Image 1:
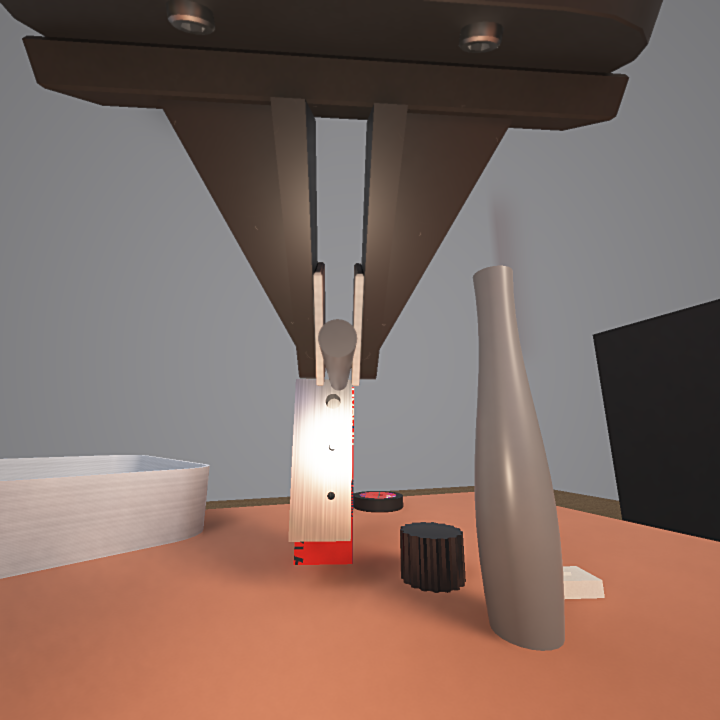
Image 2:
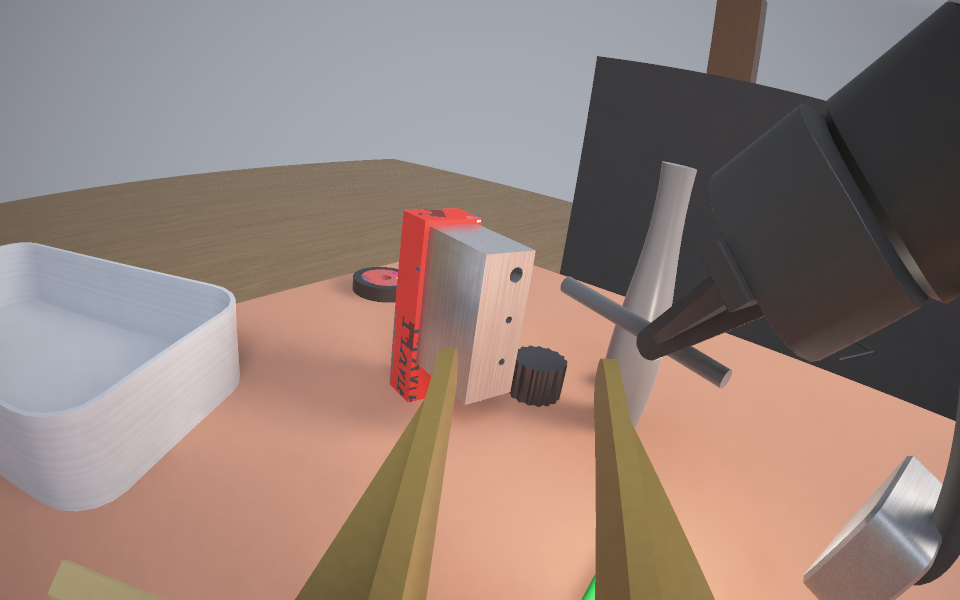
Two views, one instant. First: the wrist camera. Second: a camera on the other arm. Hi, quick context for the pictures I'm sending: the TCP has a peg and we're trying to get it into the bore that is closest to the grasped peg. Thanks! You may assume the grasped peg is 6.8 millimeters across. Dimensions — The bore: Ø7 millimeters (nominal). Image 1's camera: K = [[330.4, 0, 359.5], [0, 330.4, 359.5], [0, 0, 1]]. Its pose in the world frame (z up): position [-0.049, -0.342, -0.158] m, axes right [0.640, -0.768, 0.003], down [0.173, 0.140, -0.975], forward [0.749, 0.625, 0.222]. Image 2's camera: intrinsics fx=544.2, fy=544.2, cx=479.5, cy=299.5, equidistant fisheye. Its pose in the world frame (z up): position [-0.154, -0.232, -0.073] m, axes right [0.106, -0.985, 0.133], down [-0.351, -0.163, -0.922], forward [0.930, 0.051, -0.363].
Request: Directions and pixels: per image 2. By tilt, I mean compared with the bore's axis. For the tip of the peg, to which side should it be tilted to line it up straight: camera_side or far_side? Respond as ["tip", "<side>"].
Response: ["tip", "far_side"]
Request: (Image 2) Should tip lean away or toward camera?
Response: away
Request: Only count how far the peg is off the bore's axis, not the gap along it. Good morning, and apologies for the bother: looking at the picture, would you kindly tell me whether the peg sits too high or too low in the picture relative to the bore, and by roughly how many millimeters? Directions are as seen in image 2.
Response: Too high, by 6 mm
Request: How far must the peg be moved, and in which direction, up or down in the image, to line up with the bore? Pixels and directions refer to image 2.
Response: 6 mm down
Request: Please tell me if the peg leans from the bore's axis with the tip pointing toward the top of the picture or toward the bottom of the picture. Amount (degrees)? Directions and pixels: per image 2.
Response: Up, 3 deg
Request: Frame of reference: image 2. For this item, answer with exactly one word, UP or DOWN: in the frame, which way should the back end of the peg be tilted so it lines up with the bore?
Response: UP
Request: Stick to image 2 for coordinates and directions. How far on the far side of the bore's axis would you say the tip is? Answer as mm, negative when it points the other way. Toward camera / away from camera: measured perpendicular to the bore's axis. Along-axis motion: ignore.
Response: 0
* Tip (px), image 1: [338, 381]
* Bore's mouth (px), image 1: [333, 401]
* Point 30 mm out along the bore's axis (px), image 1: [331, 393]
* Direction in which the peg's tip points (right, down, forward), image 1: [-0.06, 0.17, 0.98]
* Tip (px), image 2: [566, 284]
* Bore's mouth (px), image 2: [516, 275]
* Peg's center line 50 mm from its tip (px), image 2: [669, 345]
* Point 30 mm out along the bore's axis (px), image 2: [567, 301]
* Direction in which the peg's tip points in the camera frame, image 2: [-0.59, -0.42, 0.69]
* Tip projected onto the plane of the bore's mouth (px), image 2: [523, 263]
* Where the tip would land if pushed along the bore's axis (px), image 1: [339, 390]
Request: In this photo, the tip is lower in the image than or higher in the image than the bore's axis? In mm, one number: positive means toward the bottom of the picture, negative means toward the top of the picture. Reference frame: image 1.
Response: -5
